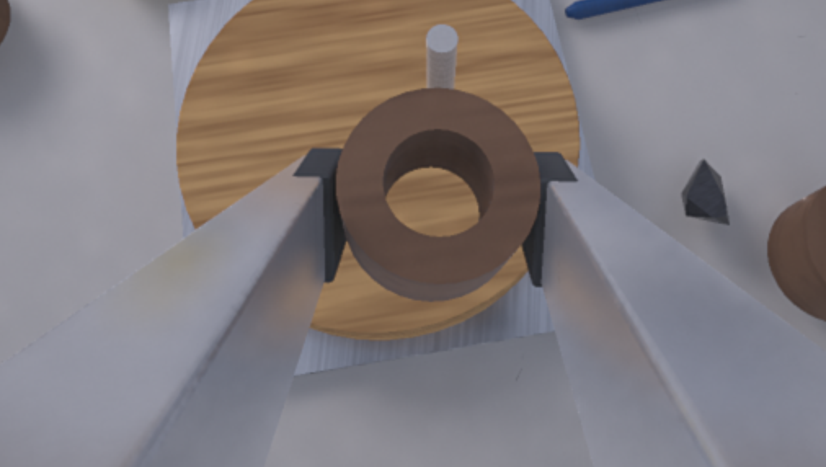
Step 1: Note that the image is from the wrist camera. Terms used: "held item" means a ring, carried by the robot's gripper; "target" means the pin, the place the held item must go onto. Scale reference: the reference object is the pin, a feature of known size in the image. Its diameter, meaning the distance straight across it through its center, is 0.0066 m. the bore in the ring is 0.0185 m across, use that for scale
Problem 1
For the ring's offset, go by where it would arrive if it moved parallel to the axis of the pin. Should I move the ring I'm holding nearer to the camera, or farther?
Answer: I should move it farther.

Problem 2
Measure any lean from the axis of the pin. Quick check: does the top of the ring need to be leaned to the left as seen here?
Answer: Yes.

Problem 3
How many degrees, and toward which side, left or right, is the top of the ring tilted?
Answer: 3 degrees, right

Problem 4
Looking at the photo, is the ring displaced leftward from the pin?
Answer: Yes

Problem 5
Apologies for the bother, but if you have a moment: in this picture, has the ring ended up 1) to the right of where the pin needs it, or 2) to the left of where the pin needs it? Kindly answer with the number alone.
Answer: 2

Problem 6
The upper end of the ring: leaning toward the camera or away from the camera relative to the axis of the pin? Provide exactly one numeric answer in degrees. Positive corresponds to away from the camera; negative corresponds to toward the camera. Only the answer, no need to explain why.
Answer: 0
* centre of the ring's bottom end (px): [431, 213]
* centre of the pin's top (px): [442, 38]
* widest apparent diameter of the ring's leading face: 175 px
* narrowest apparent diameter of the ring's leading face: 169 px
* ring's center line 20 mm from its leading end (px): [438, 183]
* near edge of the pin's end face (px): [441, 52]
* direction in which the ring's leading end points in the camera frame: [-0.05, 0.31, 0.95]
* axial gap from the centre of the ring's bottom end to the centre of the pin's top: 1.2 mm
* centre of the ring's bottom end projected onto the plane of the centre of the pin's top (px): [431, 214]
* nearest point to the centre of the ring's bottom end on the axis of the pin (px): [442, 35]
